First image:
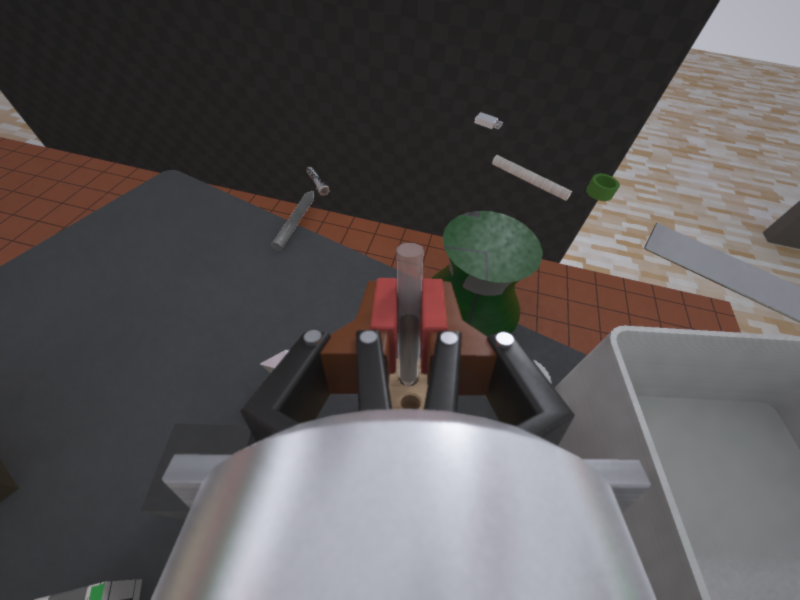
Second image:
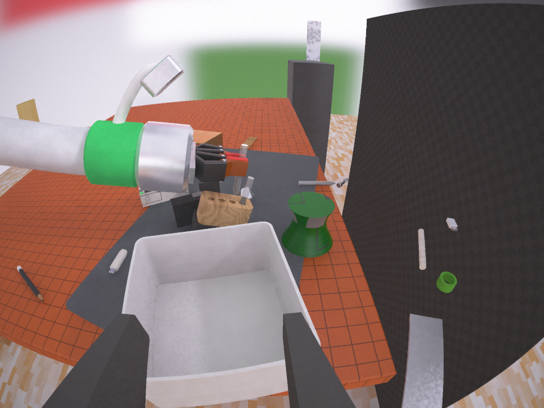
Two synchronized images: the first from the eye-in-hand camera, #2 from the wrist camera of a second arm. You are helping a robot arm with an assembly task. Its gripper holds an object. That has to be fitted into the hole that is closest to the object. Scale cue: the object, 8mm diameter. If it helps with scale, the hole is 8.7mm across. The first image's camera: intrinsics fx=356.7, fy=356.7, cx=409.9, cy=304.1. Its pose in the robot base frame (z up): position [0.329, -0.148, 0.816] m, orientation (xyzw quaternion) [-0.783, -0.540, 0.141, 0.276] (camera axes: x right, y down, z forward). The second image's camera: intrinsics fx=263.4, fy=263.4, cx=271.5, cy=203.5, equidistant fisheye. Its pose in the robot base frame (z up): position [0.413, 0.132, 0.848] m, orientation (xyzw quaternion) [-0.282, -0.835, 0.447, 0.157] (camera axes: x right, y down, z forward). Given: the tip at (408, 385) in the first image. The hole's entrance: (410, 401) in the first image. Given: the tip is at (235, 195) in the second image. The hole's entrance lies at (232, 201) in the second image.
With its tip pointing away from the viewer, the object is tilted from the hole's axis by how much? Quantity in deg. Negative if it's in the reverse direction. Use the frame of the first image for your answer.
6.5
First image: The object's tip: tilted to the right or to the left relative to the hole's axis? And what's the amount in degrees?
right, 2.2°
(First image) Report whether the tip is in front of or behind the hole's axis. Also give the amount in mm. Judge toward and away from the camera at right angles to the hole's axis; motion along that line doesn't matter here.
behind, 1.7 mm
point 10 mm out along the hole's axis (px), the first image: (412, 385)
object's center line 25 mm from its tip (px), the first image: (408, 344)
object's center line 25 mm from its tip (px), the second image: (238, 177)
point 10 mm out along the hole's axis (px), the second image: (234, 194)
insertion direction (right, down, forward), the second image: [-0.33, 0.84, 0.43]
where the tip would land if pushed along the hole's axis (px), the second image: (233, 201)
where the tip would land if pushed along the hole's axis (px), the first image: (407, 398)
